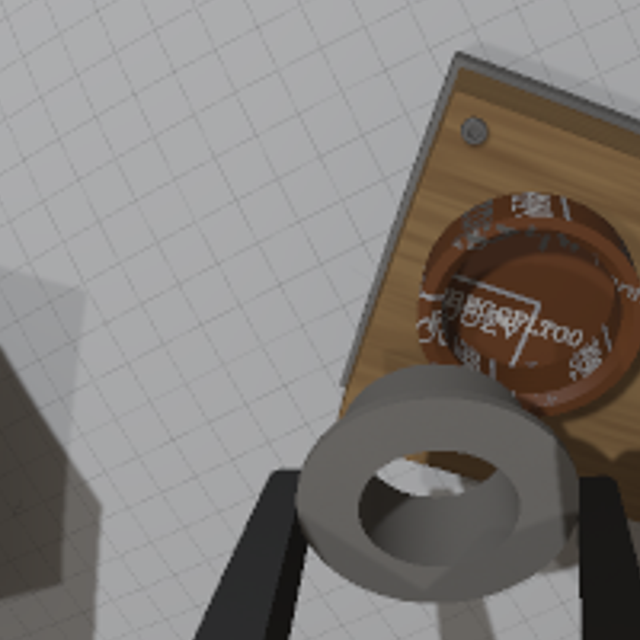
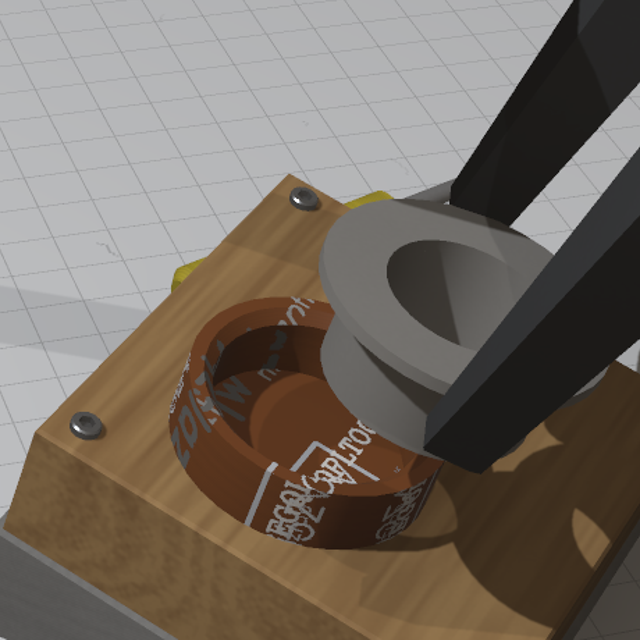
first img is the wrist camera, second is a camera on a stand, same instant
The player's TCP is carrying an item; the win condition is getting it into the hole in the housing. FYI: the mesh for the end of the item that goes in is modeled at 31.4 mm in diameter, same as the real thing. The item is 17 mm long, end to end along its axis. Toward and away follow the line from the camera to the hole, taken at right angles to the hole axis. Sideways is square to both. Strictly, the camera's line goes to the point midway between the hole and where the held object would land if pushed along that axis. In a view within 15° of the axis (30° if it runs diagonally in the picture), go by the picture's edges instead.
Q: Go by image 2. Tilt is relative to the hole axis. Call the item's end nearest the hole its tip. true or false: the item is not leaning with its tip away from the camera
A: true

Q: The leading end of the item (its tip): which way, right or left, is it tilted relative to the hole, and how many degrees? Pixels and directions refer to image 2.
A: Left, 2°

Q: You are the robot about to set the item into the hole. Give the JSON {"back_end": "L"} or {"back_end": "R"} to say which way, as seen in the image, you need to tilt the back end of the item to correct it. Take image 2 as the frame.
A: {"back_end": "L"}

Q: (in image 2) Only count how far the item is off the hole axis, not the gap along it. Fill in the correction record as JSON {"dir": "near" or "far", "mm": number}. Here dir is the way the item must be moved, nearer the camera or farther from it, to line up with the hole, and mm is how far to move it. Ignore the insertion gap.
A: {"dir": "far", "mm": 14.7}
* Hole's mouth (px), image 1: (532, 323)
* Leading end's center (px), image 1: (435, 443)
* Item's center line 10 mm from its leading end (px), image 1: (437, 483)
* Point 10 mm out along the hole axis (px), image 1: (535, 351)
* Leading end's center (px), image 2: (425, 385)
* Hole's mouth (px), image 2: (322, 393)
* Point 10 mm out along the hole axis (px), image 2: (342, 345)
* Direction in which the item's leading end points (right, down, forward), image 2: [-0.29, 0.78, 0.55]
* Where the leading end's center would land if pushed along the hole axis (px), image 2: (378, 490)
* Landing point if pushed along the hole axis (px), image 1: (441, 373)

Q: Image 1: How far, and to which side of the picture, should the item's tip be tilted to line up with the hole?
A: 5° to the right

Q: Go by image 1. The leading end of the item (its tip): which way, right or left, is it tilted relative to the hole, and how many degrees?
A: Left, 5°
